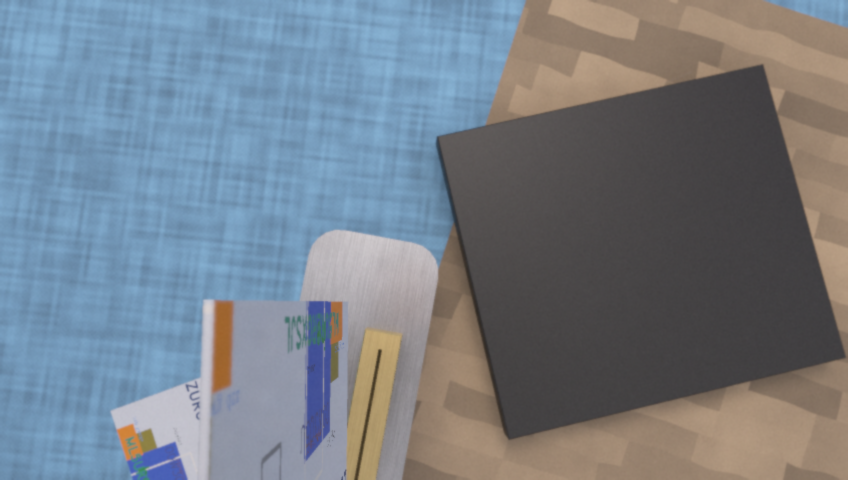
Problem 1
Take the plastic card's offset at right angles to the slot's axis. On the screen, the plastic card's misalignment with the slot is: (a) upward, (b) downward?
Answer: (a) upward

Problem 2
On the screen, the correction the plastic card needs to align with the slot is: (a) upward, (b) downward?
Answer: (b) downward

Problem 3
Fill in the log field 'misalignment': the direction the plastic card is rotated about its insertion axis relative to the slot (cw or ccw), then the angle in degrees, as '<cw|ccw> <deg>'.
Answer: ccw 10

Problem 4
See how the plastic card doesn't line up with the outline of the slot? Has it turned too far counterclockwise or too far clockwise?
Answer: counterclockwise

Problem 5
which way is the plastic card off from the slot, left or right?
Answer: right

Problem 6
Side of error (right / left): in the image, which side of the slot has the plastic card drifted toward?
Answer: Right

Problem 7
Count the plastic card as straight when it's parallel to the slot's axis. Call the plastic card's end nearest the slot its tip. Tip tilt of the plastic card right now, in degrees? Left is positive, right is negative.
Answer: -2°

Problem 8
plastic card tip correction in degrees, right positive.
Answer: -2

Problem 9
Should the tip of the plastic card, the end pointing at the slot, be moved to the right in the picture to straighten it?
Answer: No
